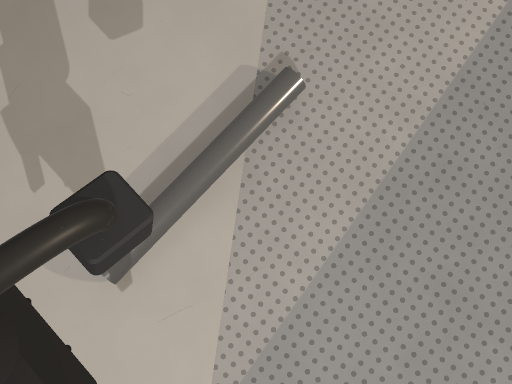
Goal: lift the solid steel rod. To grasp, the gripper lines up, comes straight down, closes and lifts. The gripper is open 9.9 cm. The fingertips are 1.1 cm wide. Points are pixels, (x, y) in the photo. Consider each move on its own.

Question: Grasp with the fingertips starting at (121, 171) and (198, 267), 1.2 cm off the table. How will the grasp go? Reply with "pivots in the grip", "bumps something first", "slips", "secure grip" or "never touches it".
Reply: pivots in the grip

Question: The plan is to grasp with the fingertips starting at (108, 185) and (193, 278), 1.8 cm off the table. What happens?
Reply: It slips out of the fingers as they lift.

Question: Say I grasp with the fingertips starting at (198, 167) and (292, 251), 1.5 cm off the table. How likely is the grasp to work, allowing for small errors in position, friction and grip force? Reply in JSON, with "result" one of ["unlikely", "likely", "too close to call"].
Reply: {"result": "unlikely"}

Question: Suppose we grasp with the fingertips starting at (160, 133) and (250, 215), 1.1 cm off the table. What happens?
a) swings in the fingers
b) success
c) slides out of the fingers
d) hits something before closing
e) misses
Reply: b

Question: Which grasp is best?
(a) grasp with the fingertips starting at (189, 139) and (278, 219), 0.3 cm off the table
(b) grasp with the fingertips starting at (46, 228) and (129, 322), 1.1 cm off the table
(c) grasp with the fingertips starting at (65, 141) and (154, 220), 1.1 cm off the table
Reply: (a)
